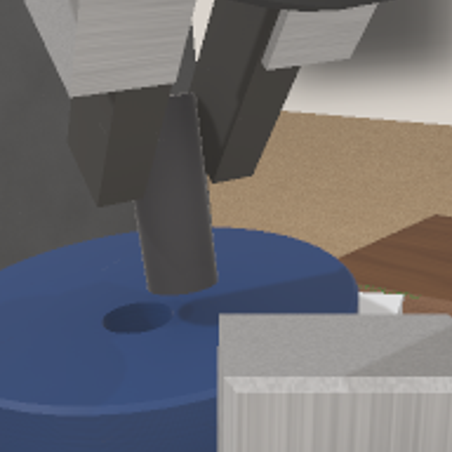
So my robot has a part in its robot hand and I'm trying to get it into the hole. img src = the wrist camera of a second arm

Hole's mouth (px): [138, 317]
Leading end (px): [182, 284]
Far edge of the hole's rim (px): [137, 302]
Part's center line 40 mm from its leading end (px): [162, 138]
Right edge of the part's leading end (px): [217, 278]
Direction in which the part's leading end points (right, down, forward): [0.12, 0.92, 0.37]
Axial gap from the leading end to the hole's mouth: 9.4 mm
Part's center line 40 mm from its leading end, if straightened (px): [164, 140]
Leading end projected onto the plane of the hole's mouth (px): [186, 314]
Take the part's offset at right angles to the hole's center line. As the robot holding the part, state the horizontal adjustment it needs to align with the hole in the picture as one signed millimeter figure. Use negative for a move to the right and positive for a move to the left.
+14.1 mm
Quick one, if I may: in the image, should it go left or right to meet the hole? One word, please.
left
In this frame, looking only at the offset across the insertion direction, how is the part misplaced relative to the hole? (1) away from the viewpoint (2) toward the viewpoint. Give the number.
2
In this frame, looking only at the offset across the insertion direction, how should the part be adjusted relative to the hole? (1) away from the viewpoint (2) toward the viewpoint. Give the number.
1
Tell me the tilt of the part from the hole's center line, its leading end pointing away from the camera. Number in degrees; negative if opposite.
-6
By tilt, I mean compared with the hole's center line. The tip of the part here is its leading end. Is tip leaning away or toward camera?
toward
